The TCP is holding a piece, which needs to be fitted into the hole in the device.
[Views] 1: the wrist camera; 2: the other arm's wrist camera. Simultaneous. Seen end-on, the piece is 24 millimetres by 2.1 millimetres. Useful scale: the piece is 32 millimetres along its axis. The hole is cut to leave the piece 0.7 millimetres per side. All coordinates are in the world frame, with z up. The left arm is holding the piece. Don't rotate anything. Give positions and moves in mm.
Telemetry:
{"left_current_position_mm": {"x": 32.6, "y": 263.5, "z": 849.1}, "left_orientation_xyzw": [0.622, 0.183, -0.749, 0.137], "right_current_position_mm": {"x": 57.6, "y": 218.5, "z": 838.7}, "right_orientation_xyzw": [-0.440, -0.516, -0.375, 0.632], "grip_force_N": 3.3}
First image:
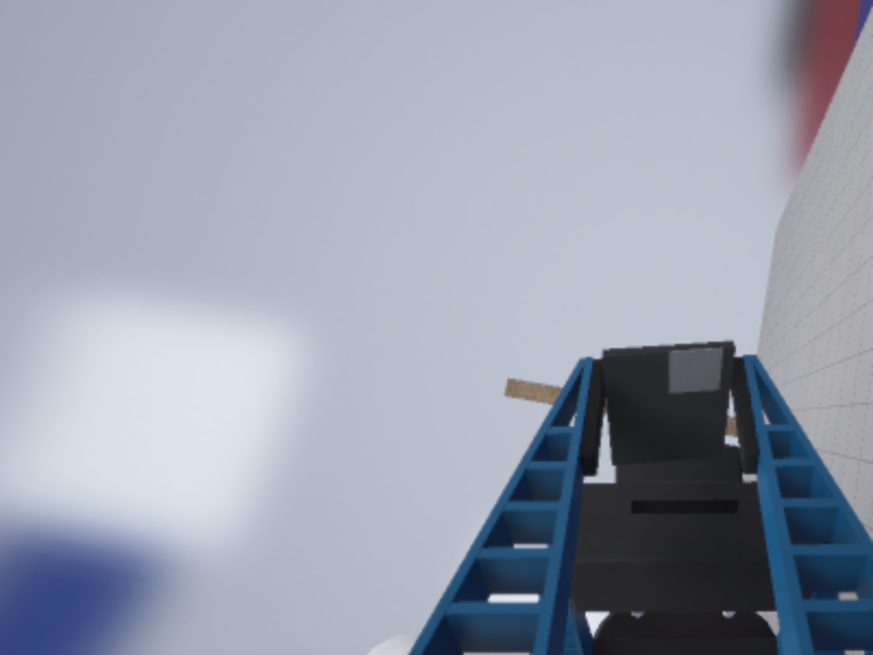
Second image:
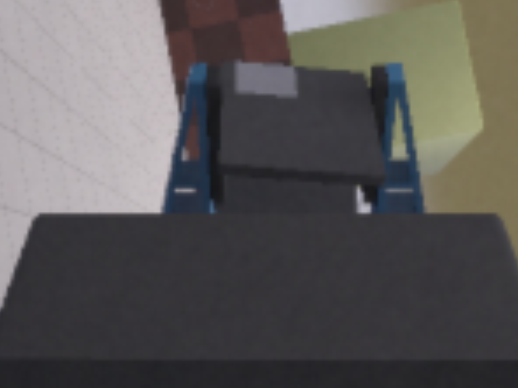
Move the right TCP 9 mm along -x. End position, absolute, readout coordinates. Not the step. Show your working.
Now at {"x": 57.6, "y": 218.5, "z": 838.7}
Move by {"x": -9.0, "y": 0.0, "z": 0.0}
x: 57.6 - 9.0 = 48.6
y: 218.5 + 0.0 = 218.5
z: 838.7 + 0.0 = 838.7
Answer: {"x": 48.6, "y": 218.5, "z": 838.7}

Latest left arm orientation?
[0.622, 0.183, -0.749, 0.137]
